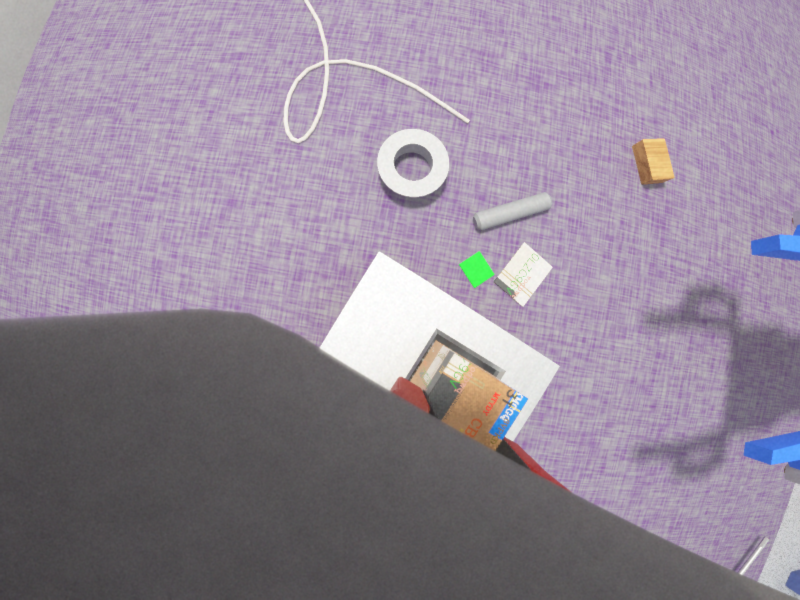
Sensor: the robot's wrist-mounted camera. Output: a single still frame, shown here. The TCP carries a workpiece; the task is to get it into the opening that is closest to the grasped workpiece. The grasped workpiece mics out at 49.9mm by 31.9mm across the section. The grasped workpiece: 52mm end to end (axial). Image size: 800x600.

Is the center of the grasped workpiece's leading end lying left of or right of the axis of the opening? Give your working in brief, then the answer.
Leading end at (436, 403), opening at (439, 402)
Gap along the axis ≈ 2.0 mm
Pushed straight in, it lands at (435, 402)
Its miss has a component of 3.6 px left
Scale that way ≈ 2.14 px/mm
Offset = 3.6 / 2.14 = 1.7 mm
Answer: Left
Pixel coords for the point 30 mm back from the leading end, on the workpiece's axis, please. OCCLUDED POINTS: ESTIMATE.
(445, 420)
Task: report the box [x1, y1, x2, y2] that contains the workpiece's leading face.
[379, 341, 491, 462]
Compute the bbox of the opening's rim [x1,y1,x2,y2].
[376, 333, 500, 466]
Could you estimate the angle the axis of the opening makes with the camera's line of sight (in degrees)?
15°
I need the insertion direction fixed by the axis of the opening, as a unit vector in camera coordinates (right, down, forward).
[-0.04, 0.00, 1.00]
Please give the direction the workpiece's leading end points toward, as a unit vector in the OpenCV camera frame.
[-0.04, 0.00, 1.00]
